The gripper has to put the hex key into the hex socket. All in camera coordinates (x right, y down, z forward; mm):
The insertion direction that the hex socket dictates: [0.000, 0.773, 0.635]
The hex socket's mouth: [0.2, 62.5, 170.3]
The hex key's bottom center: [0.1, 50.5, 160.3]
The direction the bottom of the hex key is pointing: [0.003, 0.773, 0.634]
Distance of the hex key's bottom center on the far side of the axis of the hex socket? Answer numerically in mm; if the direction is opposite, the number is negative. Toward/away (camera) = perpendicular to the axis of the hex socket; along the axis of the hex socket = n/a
-0.1

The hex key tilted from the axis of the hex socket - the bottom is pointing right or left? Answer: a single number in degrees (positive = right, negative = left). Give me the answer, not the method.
0

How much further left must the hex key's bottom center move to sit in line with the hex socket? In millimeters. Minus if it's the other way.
-0.1
